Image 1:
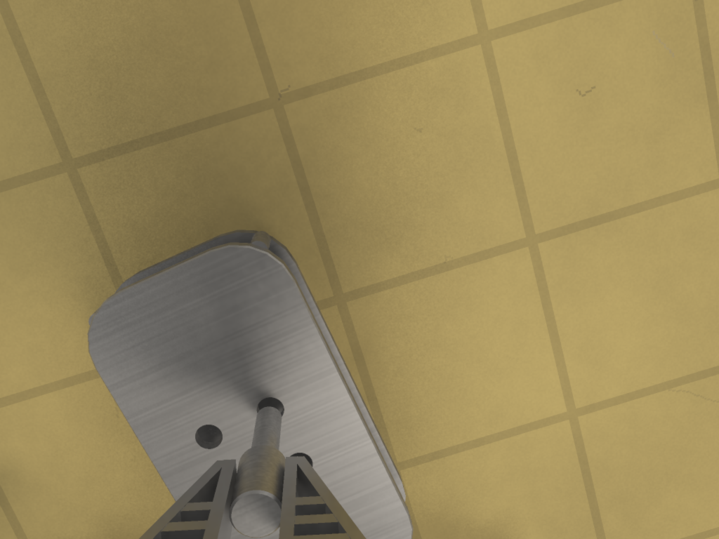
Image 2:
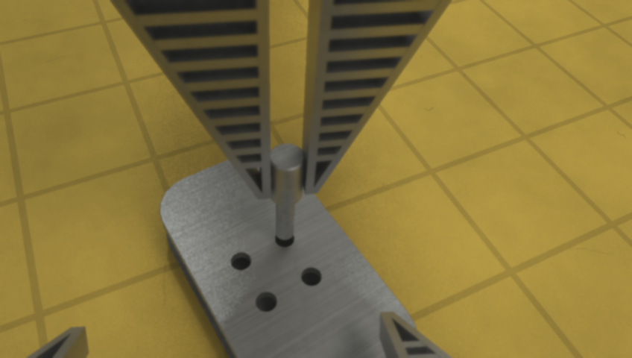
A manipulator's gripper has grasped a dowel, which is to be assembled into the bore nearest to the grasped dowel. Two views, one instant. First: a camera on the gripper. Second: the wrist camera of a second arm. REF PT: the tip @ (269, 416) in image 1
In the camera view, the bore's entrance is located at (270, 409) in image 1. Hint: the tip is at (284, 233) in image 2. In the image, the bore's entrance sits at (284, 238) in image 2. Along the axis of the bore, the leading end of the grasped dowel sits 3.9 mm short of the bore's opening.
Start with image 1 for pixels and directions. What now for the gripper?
It's lined up and straight, so guide it straight in.

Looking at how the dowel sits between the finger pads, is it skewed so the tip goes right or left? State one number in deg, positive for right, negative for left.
0

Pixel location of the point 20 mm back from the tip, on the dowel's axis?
(264, 457)

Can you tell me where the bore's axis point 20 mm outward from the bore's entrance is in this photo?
(265, 448)

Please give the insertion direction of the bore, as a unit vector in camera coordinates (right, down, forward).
[-0.07, -0.25, 0.97]

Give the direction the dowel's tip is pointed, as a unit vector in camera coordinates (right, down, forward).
[-0.07, -0.25, 0.96]

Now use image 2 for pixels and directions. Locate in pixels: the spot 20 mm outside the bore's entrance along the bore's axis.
(285, 207)

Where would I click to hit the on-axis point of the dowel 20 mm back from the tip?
(285, 200)

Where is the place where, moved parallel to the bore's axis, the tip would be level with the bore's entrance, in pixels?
(284, 238)

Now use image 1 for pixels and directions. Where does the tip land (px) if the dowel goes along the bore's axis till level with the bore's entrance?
(270, 410)
